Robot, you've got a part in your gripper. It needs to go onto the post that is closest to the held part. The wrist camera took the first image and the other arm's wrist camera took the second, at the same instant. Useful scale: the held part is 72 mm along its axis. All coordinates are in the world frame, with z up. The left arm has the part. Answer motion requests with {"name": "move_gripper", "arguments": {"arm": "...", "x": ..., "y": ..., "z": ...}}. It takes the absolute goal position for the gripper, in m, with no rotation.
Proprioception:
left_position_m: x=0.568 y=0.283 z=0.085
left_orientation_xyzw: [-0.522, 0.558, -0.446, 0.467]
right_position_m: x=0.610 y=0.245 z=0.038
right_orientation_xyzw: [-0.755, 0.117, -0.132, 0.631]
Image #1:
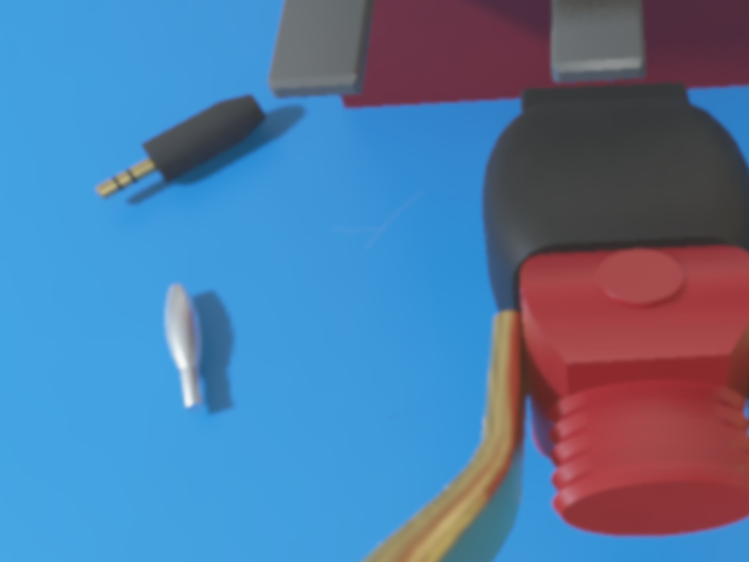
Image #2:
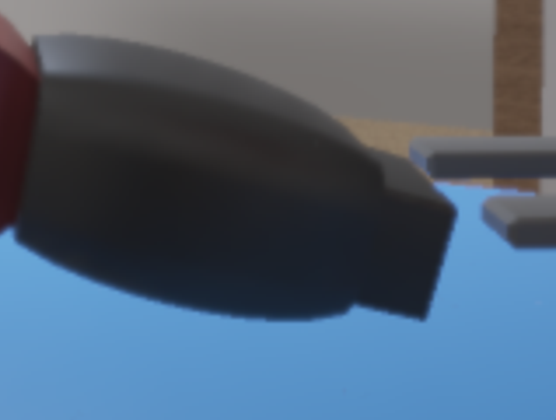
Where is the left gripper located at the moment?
x=0.568 y=0.283 z=0.085
